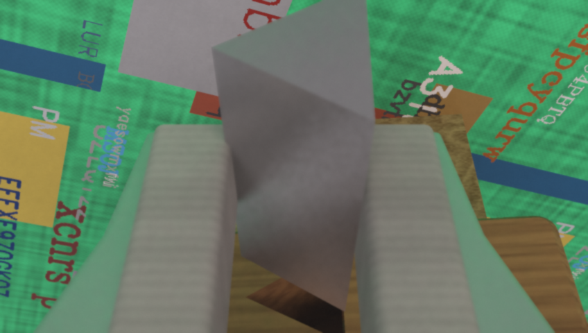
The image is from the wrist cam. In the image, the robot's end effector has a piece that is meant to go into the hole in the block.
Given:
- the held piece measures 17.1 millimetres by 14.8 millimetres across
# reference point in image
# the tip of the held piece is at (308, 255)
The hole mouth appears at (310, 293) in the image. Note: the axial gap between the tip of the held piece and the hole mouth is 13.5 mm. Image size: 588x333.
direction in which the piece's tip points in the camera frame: [0.00, 0.54, 0.84]
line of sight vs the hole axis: 31.7°
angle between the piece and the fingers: 73.6°
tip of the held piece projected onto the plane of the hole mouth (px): (313, 304)
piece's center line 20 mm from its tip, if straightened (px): (300, 164)
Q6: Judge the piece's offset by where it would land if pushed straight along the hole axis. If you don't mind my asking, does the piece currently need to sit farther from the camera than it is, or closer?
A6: farther
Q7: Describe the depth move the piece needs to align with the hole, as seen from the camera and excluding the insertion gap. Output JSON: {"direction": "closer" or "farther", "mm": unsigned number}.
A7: {"direction": "farther", "mm": 1.9}
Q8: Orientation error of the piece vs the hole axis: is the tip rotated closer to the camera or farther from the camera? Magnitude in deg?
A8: 9.3° farther
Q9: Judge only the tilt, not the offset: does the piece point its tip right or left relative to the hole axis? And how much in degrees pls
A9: 3.2° left
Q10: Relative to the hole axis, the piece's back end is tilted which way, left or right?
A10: right
